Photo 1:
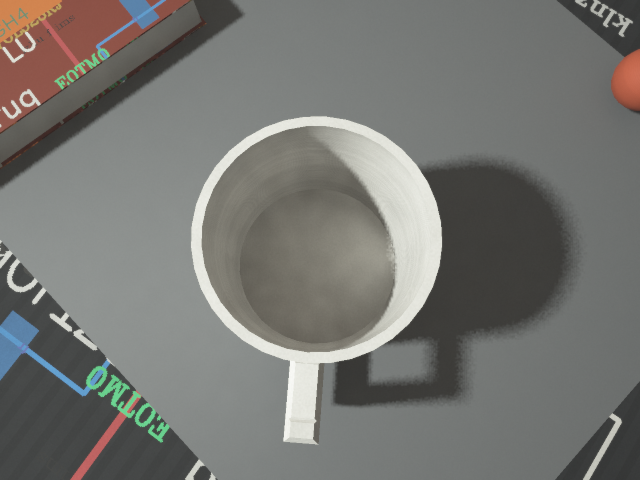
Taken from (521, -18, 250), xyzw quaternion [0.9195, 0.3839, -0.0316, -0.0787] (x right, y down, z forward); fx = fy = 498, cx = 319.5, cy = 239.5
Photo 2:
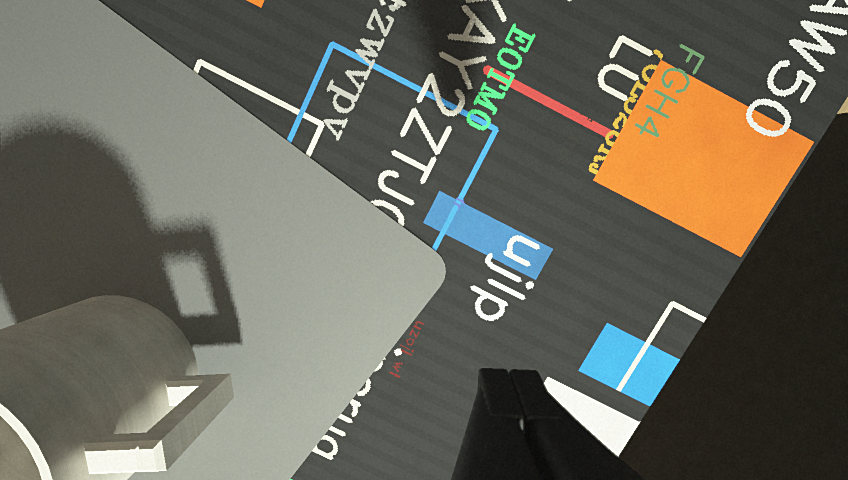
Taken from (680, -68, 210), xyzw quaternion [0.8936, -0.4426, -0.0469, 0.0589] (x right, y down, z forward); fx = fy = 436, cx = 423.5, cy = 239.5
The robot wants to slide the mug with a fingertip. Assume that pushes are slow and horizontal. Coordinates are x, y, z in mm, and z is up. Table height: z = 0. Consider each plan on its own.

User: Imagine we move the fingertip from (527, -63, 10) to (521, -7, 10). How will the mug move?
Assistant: It slides, and turns counterclockwise by about 25° (seen from above).

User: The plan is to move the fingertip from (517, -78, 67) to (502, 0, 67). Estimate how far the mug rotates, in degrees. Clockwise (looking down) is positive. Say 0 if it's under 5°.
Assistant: 0

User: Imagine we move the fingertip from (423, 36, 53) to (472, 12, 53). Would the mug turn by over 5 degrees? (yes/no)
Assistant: no
